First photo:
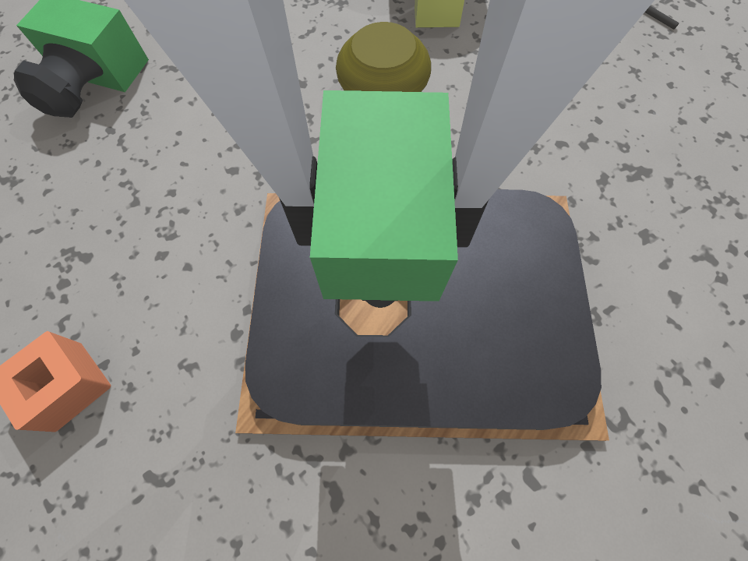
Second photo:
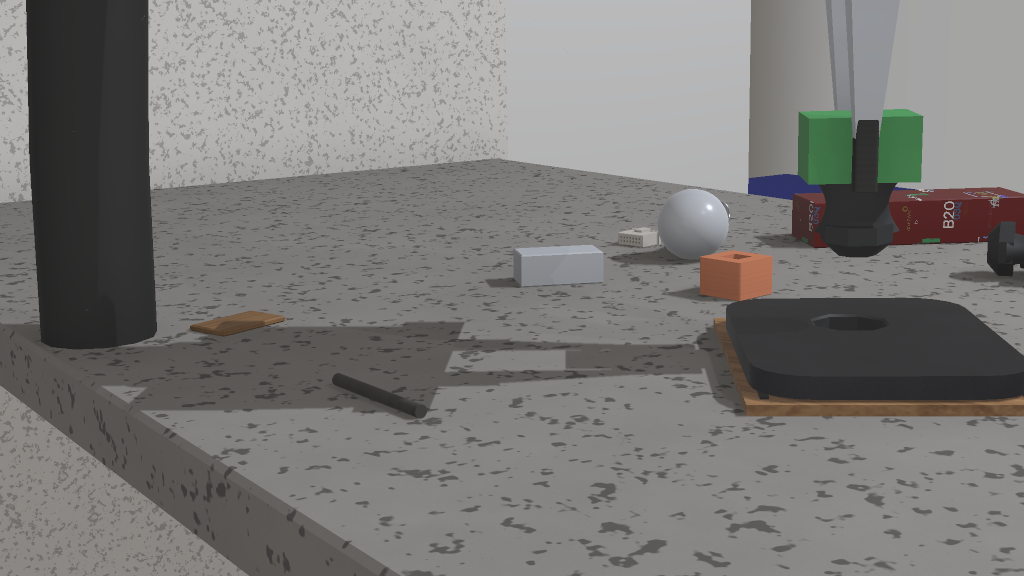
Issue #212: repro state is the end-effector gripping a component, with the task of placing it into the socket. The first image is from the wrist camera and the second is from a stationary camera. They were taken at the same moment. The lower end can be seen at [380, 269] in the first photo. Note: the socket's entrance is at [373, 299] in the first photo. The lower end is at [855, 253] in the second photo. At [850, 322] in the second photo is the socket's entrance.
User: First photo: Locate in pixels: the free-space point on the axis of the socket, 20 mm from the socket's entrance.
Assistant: [372, 279]
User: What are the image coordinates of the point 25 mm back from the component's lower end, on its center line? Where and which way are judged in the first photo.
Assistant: [381, 230]
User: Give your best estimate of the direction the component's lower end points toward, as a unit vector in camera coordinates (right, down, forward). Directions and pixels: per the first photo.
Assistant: [-0.01, 0.36, 0.93]
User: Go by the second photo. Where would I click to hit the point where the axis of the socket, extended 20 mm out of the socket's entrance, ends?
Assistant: [851, 269]
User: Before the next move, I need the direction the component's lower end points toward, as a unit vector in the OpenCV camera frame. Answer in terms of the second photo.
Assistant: [0.03, 0.98, 0.21]
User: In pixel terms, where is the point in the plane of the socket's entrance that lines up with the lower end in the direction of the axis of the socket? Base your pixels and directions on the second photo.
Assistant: [853, 323]
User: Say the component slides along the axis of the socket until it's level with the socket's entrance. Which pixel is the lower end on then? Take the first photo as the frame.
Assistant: [380, 297]
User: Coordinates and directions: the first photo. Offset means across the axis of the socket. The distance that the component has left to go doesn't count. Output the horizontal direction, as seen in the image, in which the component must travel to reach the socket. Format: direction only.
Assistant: left
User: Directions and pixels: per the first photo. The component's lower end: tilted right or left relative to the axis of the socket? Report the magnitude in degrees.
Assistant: 1 deg left
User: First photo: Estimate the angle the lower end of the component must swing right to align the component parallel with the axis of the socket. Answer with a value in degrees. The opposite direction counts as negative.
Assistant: +1
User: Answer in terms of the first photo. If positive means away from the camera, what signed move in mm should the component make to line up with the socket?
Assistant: -1 mm
